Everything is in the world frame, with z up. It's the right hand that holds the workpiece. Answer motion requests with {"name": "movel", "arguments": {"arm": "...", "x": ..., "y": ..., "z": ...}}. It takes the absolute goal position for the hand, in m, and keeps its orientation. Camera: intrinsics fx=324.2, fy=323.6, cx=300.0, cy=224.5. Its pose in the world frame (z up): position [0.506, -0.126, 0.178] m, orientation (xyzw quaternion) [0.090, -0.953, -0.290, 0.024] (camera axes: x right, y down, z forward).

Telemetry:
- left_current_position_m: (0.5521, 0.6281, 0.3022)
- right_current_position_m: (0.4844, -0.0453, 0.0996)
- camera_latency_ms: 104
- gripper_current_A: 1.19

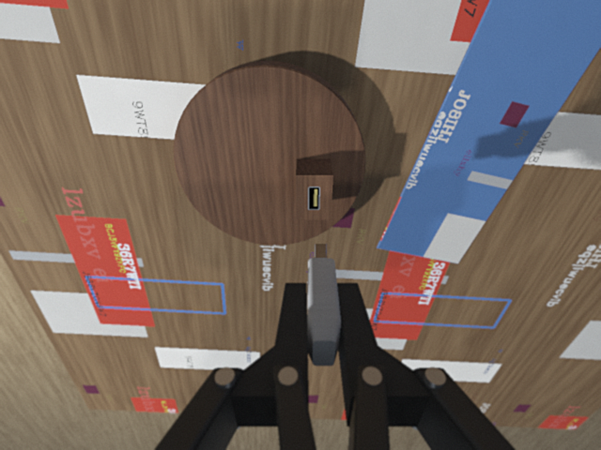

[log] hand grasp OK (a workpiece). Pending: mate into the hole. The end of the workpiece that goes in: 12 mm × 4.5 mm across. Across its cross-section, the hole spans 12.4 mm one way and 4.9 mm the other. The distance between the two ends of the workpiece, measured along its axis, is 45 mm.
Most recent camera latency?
104 ms
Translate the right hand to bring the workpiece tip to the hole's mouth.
{"name": "movel", "arguments": {"arm": "right", "x": 0.4864, "y": -0.0487, "z": 0.0595}}
